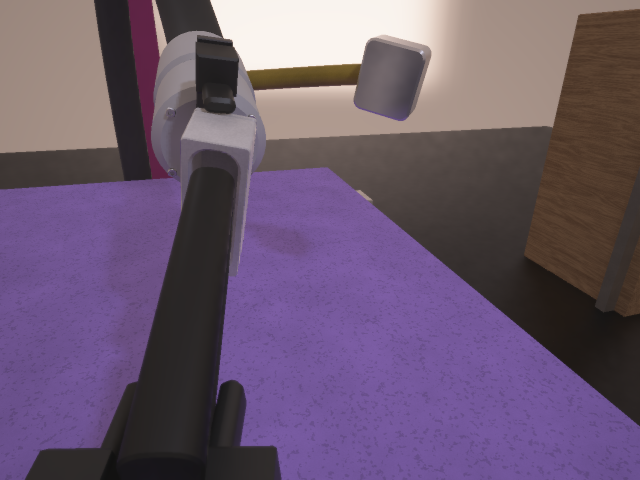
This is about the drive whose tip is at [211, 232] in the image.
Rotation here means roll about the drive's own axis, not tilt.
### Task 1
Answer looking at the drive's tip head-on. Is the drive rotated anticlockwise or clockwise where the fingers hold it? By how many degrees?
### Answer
Anticlockwise, 12°
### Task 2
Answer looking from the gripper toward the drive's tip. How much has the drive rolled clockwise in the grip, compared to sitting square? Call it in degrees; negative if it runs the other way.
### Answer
12
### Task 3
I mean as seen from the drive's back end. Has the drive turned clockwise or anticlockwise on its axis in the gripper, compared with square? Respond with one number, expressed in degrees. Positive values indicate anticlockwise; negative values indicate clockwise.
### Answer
-12
